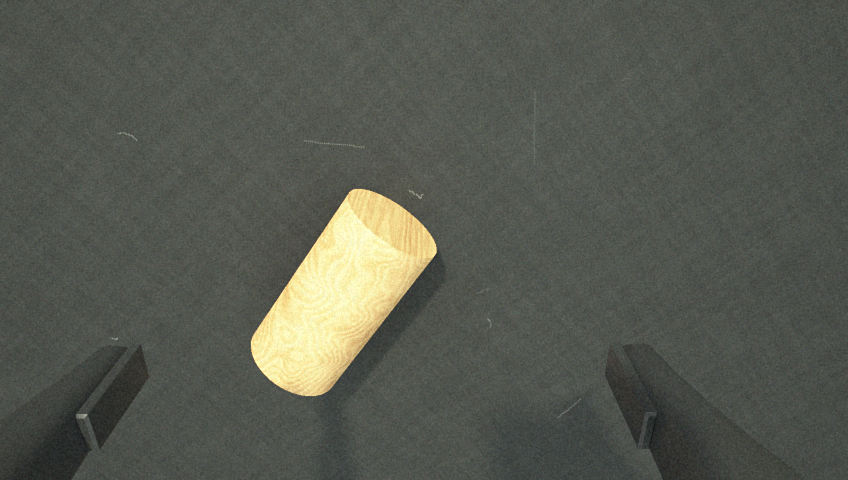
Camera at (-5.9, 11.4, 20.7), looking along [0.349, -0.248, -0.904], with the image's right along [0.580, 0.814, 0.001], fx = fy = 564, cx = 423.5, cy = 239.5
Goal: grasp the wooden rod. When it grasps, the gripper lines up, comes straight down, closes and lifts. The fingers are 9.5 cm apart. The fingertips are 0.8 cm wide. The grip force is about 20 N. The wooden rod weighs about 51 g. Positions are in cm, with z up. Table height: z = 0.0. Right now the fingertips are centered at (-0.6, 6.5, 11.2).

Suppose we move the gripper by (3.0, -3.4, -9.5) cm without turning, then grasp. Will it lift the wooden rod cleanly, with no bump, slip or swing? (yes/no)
yes

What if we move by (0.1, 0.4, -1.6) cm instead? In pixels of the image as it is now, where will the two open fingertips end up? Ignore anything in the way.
(191, 311) and (603, 309)
